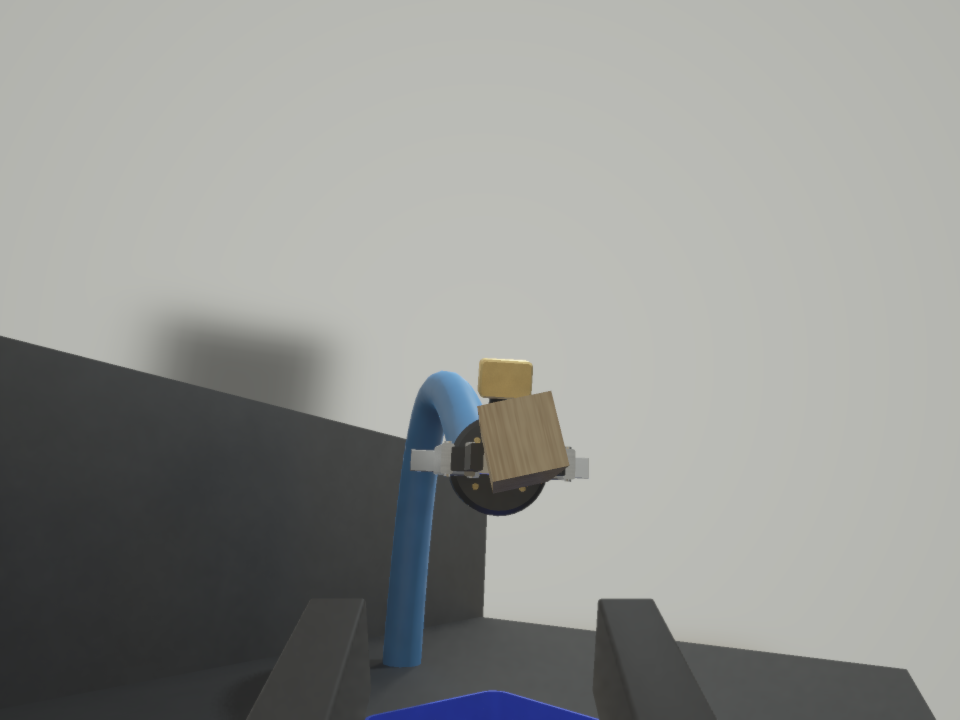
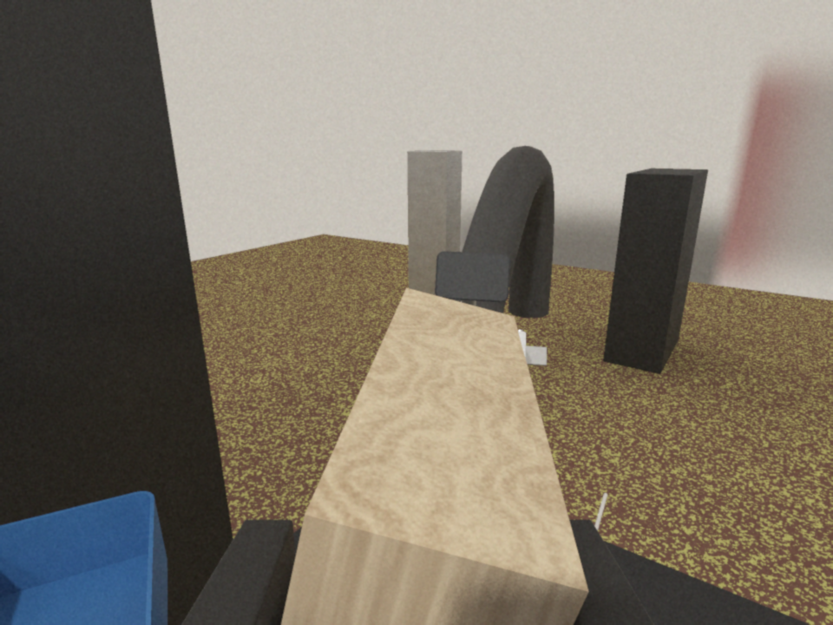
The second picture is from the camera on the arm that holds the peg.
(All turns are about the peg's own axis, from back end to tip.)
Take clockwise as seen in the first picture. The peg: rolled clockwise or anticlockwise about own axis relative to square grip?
anticlockwise
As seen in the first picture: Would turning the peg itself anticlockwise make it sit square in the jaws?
no
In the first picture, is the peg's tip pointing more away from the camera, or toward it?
toward
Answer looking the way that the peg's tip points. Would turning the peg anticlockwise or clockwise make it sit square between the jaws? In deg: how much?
14 degrees anticlockwise
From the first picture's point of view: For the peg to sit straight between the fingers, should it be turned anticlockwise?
no
